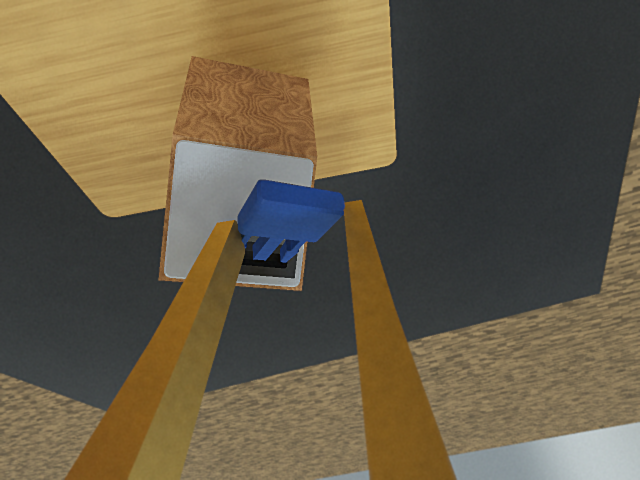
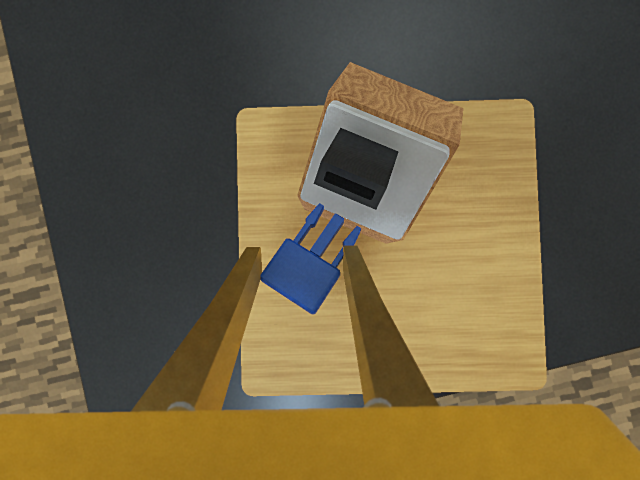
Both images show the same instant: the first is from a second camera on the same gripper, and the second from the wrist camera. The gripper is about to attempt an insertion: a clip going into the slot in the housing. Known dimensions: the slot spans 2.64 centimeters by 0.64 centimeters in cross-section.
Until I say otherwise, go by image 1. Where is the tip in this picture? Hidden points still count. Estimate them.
(258, 253)
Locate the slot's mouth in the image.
(258, 259)
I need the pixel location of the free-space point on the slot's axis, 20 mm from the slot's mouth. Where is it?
(262, 265)
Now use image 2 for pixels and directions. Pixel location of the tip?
(339, 217)
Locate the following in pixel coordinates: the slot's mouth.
(349, 185)
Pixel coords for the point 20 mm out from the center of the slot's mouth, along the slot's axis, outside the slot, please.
(338, 208)
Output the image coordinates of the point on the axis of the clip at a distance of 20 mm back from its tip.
(316, 251)
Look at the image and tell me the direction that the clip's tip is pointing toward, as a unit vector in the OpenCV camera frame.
[0.55, -0.80, 0.25]
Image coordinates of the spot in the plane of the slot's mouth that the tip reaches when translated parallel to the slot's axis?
(350, 194)
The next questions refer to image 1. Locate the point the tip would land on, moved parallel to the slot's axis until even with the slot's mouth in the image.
(254, 248)
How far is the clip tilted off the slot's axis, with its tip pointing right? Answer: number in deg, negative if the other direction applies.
-14.1
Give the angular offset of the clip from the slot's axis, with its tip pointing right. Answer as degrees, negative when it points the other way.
-14.1
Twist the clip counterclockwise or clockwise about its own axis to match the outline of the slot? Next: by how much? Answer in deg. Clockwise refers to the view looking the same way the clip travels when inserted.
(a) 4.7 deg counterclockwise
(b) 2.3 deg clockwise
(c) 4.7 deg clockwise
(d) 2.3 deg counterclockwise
b
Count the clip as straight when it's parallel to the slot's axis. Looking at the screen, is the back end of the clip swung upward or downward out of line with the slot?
upward
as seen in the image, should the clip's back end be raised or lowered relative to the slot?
it should be lowered.
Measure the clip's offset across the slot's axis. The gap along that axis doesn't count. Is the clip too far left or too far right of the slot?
left
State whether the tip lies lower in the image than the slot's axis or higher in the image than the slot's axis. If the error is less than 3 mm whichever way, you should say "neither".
Higher
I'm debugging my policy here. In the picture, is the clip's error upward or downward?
Upward
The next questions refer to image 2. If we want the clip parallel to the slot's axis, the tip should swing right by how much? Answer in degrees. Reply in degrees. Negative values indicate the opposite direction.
-9.9
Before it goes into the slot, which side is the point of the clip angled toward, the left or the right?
It's angled toward the right.
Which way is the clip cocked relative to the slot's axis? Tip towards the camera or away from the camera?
Towards
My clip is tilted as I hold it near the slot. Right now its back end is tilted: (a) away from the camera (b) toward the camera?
a
